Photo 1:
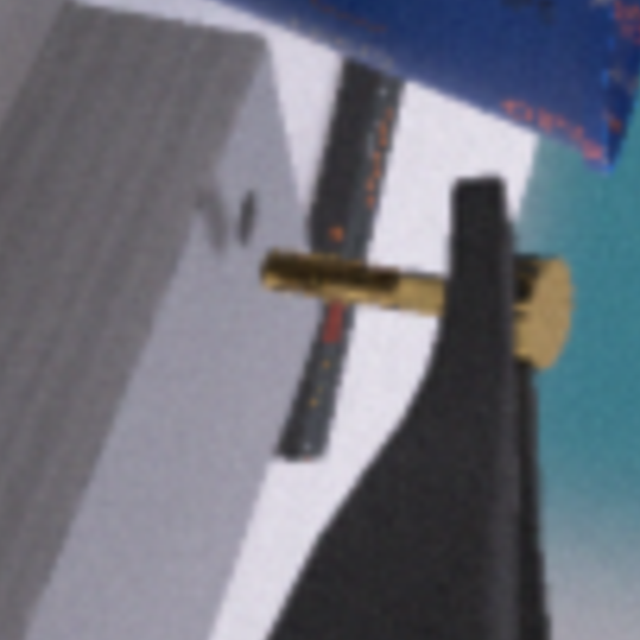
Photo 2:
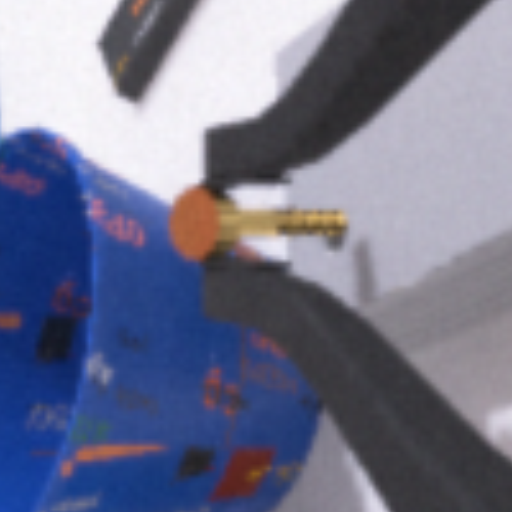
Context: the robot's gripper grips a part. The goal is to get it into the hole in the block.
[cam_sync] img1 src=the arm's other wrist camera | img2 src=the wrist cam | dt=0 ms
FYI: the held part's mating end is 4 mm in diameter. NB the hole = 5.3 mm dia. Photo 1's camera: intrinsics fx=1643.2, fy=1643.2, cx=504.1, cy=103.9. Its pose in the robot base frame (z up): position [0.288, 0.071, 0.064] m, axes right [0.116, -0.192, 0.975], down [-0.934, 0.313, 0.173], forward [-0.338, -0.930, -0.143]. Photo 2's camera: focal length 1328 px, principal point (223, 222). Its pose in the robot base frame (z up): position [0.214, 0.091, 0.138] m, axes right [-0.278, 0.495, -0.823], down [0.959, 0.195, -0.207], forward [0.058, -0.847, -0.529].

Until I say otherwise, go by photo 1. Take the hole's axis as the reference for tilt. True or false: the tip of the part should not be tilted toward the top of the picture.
False
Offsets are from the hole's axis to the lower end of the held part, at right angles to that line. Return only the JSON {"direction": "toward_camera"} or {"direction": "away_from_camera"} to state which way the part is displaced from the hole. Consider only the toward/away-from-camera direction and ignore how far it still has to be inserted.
{"direction": "toward_camera"}
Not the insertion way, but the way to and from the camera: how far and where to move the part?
4.2 mm farther from the camera
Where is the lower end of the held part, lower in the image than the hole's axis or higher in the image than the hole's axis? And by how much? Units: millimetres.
Lower, 4.4 mm
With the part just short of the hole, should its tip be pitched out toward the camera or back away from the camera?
Out toward the camera
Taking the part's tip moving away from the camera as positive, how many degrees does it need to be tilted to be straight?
-17°
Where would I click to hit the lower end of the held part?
(270, 268)
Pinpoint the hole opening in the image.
(248, 216)
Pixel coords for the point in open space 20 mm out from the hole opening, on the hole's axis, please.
(453, 255)
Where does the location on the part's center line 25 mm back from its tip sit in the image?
(517, 308)
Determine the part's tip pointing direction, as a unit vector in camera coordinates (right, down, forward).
[-0.90, -0.09, 0.42]
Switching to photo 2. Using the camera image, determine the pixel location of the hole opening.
(333, 234)
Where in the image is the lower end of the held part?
(337, 222)
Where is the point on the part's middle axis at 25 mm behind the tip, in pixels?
(211, 222)
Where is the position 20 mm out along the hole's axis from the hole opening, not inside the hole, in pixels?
(222, 205)
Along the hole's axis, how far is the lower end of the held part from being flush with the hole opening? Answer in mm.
4.2 mm
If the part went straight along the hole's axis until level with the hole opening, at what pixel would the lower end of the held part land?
(360, 228)
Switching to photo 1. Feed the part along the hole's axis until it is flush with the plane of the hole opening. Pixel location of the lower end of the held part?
(226, 260)
